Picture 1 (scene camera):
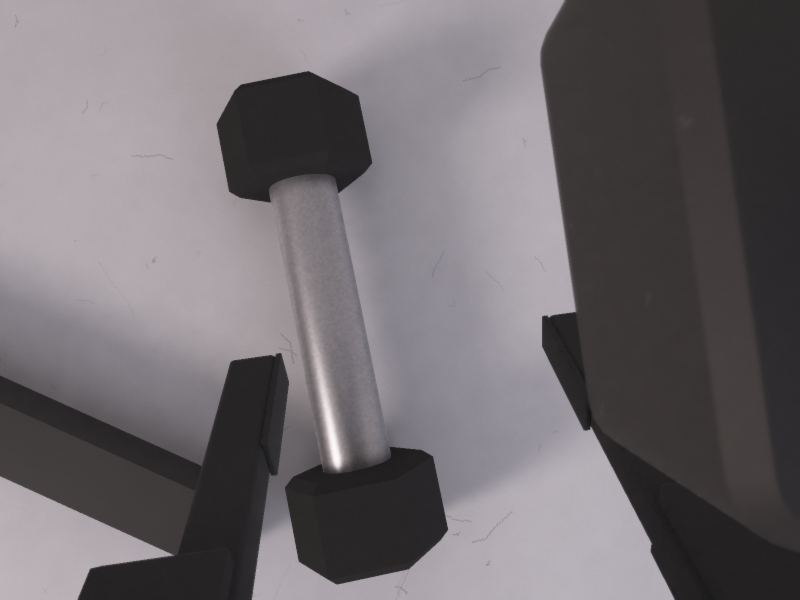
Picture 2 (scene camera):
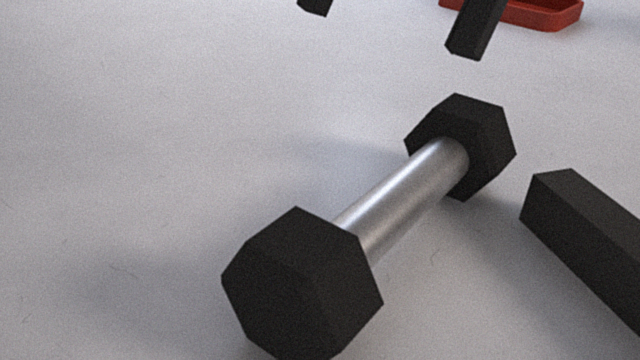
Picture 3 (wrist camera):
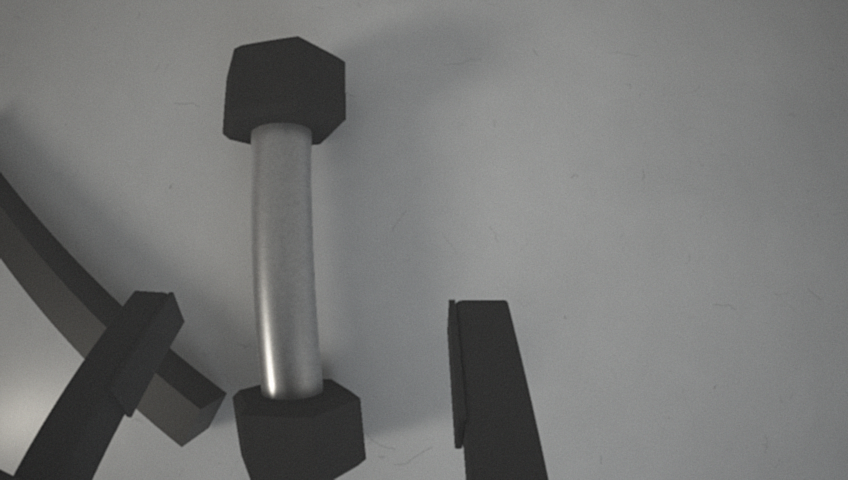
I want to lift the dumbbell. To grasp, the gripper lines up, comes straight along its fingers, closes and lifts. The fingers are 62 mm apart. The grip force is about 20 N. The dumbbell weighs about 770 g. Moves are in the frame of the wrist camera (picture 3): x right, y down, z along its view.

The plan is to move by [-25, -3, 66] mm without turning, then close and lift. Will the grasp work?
Yes.

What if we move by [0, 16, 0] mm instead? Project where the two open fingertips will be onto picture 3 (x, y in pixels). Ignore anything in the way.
[185, 371] and [447, 386]

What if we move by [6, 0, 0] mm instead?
[199, 308] and [474, 315]
